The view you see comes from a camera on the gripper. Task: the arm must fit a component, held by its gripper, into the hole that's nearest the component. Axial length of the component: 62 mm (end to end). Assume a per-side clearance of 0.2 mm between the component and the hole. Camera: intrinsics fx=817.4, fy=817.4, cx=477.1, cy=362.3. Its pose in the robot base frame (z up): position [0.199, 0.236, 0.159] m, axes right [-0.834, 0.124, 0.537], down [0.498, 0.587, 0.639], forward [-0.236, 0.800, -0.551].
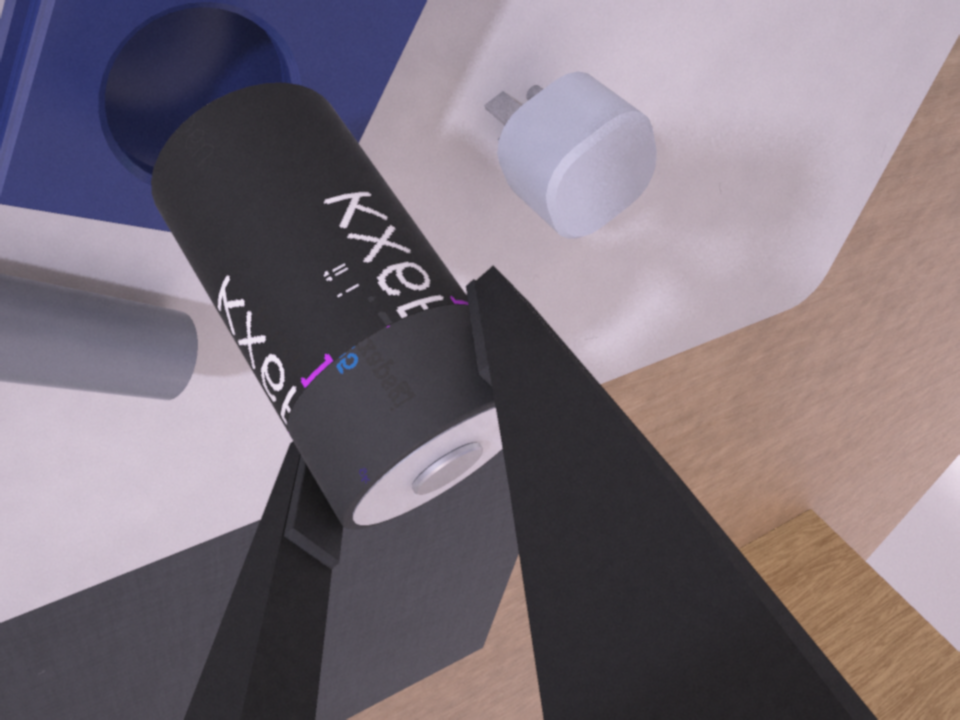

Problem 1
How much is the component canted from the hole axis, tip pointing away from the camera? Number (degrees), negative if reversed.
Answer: -15.8

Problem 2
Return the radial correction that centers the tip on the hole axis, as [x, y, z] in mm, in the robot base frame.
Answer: [0.0, -0.1, 0.0]

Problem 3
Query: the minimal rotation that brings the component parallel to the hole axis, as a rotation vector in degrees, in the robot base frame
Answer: [16, 0, 0]

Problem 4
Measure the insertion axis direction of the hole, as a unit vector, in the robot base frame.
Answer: [0.00, 0.00, -1.00]

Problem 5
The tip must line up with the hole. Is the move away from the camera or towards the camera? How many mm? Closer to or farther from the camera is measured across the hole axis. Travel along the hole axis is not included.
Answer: 0.1 mm towards
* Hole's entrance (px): (206, 105)
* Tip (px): (249, 162)
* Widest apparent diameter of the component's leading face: 202 px
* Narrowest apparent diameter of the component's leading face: 130 px
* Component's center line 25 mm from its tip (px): (322, 275)
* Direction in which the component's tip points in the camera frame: [-0.54, -0.78, 0.31]
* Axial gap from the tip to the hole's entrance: 19.7 mm
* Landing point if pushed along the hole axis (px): (206, 106)
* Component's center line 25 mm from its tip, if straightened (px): (313, 246)
